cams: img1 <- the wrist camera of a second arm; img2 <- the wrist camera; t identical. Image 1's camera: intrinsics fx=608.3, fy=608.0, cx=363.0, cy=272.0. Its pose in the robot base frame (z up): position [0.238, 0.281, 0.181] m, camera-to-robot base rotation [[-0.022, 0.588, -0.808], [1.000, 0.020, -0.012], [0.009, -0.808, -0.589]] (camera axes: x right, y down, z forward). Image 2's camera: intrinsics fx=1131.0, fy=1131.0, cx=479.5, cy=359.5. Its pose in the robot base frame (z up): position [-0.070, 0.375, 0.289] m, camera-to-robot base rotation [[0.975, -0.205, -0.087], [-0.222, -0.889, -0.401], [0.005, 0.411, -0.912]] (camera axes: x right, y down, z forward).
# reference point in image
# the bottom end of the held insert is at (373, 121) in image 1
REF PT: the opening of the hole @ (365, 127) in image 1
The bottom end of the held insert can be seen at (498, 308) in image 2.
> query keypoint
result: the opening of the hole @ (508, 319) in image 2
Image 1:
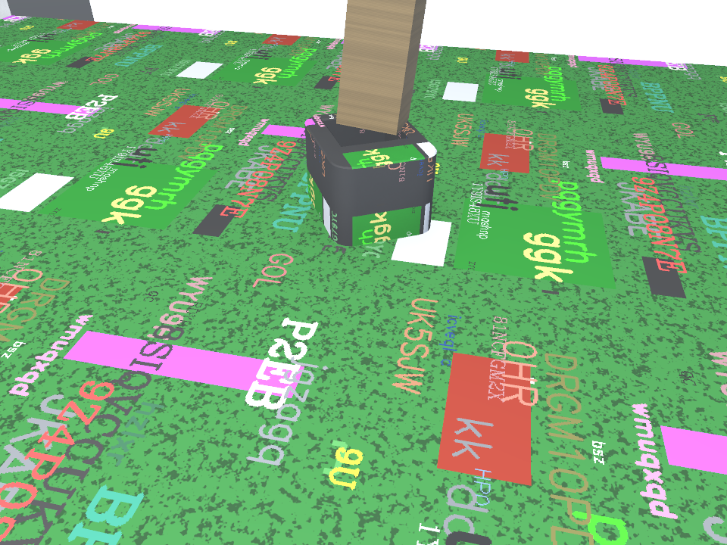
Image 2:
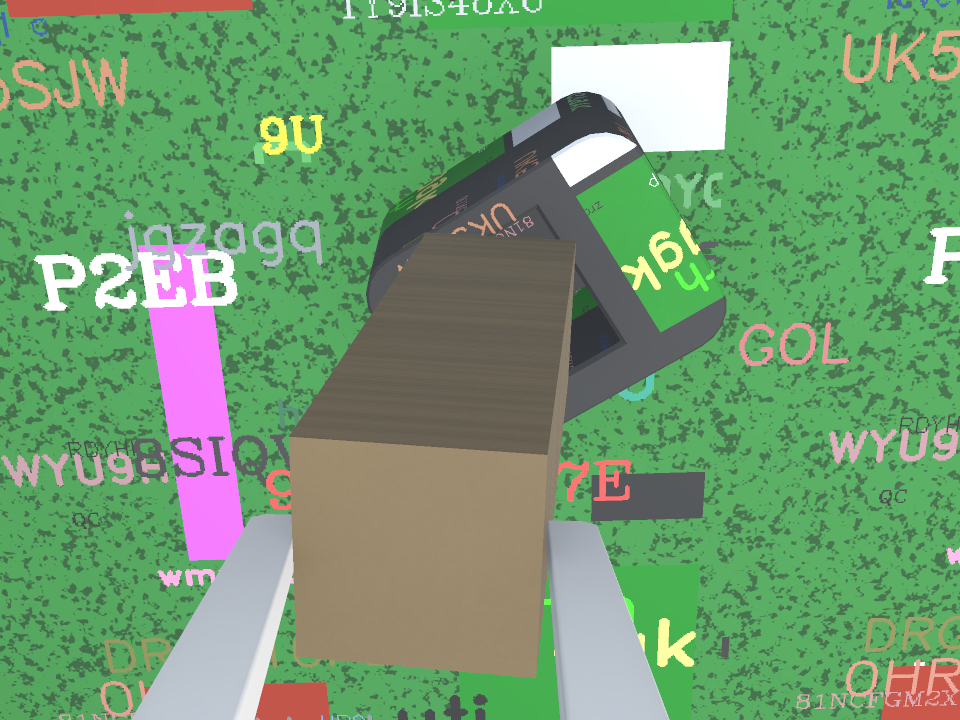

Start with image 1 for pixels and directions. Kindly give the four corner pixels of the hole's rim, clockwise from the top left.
(322, 119), (385, 111), (409, 137), (342, 145)

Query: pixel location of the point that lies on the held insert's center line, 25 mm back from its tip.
(379, 75)

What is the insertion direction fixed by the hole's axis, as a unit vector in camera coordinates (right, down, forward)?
[-0.01, 0.81, 0.59]

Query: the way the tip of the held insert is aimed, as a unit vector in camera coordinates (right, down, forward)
[-0.11, 0.85, 0.51]

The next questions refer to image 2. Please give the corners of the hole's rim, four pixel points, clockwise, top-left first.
(394, 296), (536, 209), (621, 342), (483, 421)

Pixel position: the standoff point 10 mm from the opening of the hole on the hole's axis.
(510, 336)

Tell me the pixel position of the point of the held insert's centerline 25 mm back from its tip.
(486, 343)

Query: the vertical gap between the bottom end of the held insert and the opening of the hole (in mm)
3.4

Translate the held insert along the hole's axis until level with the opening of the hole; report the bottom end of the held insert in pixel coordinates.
(498, 302)

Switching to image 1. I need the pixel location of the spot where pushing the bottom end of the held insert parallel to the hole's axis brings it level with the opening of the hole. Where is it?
(373, 126)

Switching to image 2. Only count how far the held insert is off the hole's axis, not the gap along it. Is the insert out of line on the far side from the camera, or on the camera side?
On the camera side, 4.3 mm.

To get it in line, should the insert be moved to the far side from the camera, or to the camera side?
To the far side from the camera, 4.3 mm.

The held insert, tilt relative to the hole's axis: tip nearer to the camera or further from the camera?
further

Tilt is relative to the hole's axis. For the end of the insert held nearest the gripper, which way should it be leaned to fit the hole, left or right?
right

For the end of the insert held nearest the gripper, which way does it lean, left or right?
left

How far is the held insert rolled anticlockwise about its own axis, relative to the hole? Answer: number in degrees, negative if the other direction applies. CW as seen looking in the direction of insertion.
-34

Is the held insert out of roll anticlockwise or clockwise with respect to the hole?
clockwise

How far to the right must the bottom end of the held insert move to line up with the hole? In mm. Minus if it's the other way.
2.3

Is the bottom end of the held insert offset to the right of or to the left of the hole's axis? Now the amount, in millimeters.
2.3 mm left
